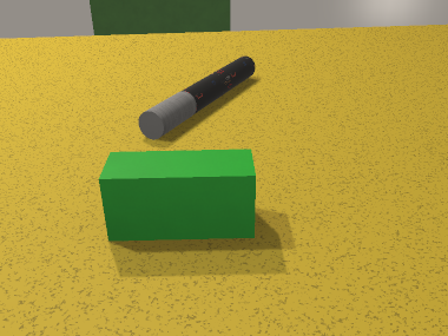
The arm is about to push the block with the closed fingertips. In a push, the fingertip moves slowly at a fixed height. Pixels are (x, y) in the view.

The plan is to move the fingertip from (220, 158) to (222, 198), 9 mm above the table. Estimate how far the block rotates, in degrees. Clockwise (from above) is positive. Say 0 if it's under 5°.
43

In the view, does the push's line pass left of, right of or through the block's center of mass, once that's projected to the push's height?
Right of it

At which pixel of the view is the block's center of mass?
(181, 194)
